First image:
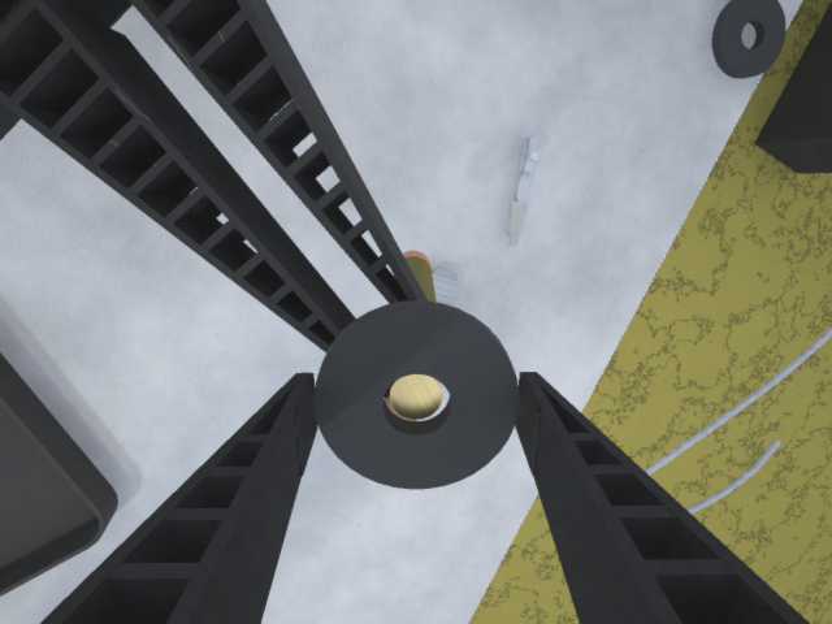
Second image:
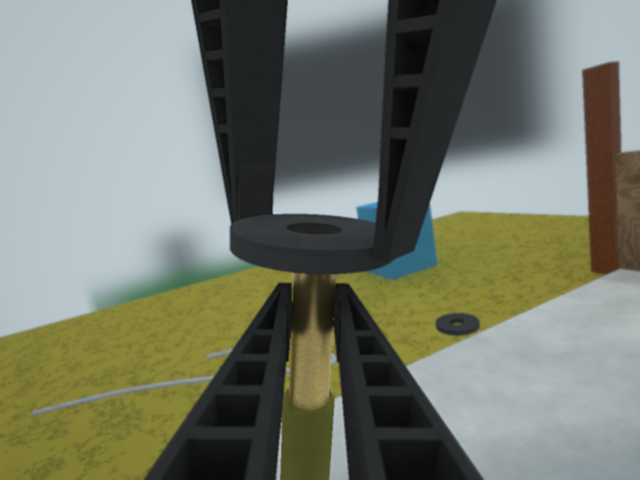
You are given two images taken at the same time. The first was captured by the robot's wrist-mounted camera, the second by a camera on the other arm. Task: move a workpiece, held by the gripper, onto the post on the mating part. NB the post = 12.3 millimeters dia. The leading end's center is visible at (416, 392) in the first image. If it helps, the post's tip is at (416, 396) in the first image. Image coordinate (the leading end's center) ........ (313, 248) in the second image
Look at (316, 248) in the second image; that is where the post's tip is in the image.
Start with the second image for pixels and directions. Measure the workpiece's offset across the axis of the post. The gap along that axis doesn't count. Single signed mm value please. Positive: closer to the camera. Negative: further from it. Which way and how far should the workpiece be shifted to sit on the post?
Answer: -1
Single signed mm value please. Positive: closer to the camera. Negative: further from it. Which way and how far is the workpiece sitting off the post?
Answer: 1
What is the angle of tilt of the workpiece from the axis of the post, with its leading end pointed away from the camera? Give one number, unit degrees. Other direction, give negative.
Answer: 0
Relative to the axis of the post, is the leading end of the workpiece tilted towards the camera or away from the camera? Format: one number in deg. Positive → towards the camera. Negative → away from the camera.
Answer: 0
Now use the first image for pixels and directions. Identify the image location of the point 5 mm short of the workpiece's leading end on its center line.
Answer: (416, 403)
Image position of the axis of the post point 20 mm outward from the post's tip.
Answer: (417, 448)
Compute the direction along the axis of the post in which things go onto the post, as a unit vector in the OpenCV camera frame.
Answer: [-0.01, -0.34, 0.94]
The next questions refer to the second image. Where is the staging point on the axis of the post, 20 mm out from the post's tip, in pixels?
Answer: (319, 176)
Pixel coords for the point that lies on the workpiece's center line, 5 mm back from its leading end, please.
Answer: (314, 230)
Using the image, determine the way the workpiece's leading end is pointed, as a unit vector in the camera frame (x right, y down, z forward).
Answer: [-0.05, 0.97, 0.24]
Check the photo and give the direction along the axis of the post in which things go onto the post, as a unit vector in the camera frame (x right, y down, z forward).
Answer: [-0.05, 0.97, 0.24]
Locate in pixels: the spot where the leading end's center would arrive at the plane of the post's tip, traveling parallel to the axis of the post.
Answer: (313, 248)
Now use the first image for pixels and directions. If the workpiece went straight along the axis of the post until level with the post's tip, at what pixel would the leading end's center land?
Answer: (416, 392)
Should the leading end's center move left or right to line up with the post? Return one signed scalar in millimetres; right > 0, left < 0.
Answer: 0
